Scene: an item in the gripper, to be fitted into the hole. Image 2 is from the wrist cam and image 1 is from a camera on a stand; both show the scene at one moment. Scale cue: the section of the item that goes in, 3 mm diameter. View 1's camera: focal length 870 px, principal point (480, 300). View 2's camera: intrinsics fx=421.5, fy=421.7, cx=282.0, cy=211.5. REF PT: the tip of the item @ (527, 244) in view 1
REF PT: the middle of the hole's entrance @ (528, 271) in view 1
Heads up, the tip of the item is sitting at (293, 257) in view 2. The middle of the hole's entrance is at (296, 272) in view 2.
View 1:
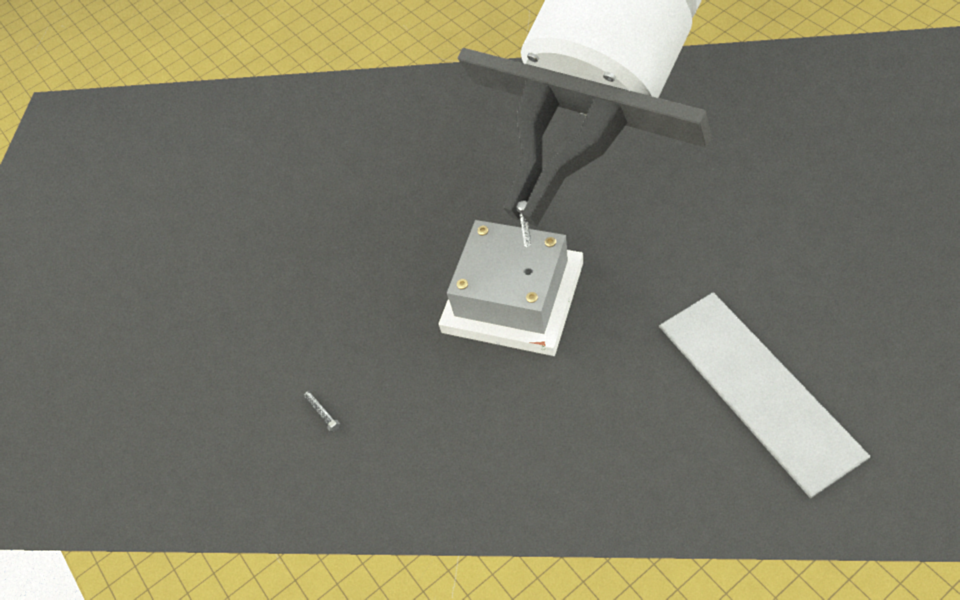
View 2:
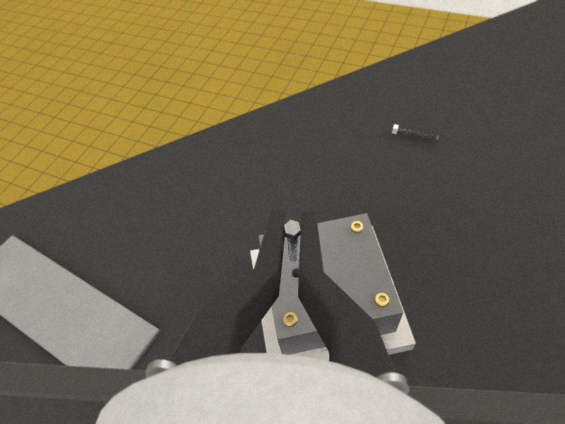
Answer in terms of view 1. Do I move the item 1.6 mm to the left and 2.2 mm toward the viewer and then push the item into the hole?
No. Swing the item's upper end 8° toward the viewer, pivoting on its lower end. Then make that move, and guide it straight in.
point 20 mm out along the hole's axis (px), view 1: (523, 243)
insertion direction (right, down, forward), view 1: [0.14, 0.54, 0.83]
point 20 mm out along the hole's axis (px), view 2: (292, 244)
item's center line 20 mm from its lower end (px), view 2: (292, 231)
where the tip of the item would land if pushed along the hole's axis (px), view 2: (296, 279)
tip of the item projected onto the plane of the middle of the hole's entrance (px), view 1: (531, 266)

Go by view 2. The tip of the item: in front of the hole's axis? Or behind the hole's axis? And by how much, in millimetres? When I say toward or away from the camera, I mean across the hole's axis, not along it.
in front, 2.7 mm
